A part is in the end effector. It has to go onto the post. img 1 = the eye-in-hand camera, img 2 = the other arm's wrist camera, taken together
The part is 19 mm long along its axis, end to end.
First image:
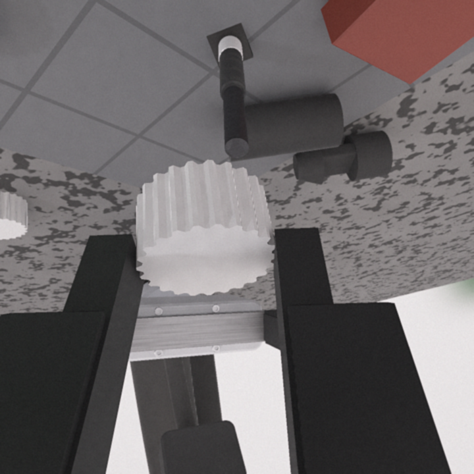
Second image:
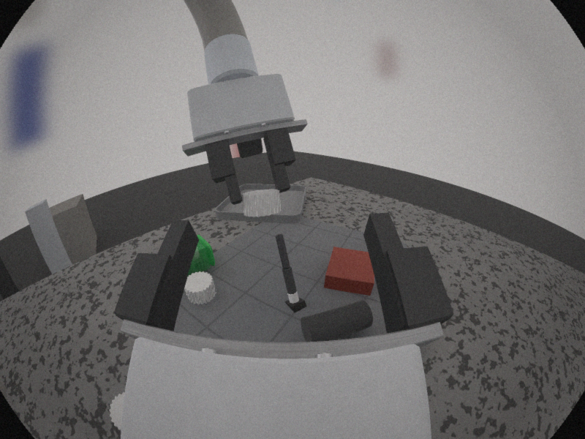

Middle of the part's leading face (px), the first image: (201, 204)
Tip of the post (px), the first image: (236, 150)
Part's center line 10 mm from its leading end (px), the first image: (205, 235)
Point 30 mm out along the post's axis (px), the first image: (241, 220)
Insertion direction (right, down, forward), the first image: [-0.04, -0.75, 0.66]
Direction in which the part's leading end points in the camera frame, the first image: [-0.13, -0.83, 0.54]
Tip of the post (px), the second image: (278, 234)
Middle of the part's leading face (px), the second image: (262, 212)
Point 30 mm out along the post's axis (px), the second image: (272, 203)
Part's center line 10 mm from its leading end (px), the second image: (261, 201)
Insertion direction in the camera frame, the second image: [0.20, 0.97, 0.14]
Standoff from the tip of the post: 23.9 mm
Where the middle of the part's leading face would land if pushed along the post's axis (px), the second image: (268, 236)
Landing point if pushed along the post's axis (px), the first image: (203, 151)

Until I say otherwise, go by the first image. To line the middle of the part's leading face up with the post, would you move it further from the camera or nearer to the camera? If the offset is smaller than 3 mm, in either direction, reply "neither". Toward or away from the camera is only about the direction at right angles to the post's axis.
neither

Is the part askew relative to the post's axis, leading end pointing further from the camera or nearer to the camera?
Nearer

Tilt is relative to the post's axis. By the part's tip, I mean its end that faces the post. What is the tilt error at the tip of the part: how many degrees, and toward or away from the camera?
8.4° toward the camera

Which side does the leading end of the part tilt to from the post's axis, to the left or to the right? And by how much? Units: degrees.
5.4° left

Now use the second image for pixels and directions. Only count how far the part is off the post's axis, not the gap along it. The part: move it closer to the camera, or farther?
Farther

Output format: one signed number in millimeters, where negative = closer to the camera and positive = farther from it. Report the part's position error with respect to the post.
-0.7

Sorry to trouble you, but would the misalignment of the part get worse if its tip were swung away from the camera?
Yes

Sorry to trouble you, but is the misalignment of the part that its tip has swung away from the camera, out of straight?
Yes
